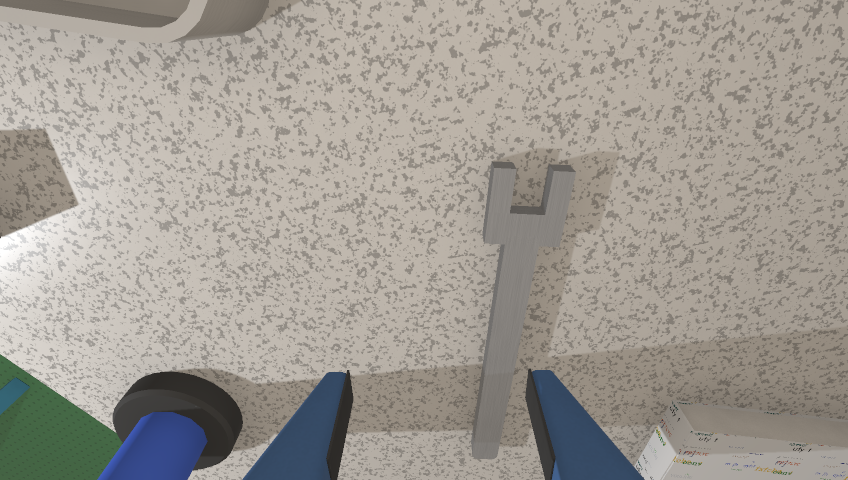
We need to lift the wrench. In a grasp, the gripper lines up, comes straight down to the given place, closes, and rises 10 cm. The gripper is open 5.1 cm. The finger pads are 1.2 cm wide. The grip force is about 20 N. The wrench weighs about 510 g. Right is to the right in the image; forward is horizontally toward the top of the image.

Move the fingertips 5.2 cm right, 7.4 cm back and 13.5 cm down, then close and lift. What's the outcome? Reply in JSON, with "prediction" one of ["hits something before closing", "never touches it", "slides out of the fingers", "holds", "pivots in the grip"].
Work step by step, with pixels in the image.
Open fingertips: (474, 309) and (553, 308)
Their height above the table: 0.9 cm
Way in: clear.
The fingers overlap it by 0.3 cm from their tips.
Width at the pads: 2.1 cm
Once gripped, the pads press on it about 5° from head-on.
Weight: about 510 g
Center of mass: (505, 323), 1.4 cm horizontally from the middle of where it's gripped
The pads can hold that.
Answer: {"prediction": "holds"}
